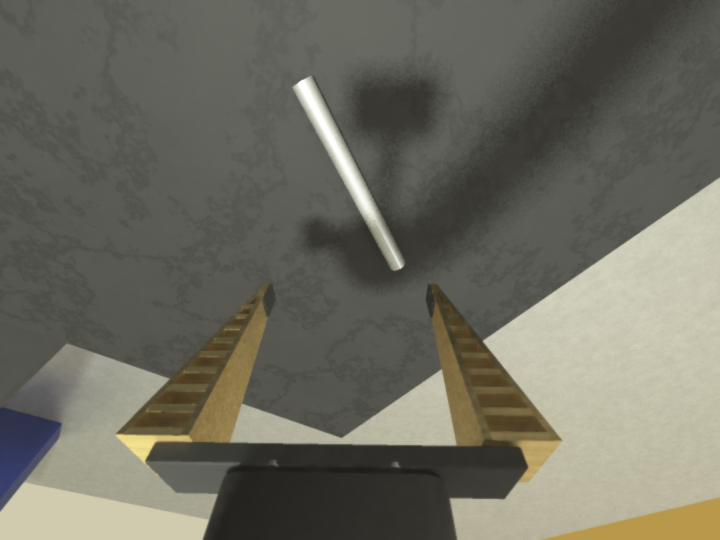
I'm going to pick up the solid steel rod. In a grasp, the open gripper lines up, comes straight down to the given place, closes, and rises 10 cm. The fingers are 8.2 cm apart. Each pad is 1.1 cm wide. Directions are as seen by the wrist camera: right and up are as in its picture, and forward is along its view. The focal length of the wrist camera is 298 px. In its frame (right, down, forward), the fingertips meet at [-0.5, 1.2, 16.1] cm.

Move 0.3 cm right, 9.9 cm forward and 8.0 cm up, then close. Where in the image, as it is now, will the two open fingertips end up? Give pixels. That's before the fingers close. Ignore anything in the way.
[310, 191] and [404, 190]

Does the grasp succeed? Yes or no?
No

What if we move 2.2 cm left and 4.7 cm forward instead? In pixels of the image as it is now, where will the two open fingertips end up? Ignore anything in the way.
[262, 286] and [379, 286]

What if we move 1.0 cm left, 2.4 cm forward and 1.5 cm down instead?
[268, 313] and [400, 313]

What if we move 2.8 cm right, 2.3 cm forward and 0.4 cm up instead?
[329, 282] and [463, 282]

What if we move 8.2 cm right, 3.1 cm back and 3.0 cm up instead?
[441, 226] and [633, 225]

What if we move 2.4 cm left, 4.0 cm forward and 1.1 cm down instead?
[255, 303] and [376, 303]

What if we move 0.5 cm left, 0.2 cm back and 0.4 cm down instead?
[263, 299] and [417, 300]

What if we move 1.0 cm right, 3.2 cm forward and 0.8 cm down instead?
[304, 300] and [431, 300]

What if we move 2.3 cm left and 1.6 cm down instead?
[231, 321] and [383, 322]
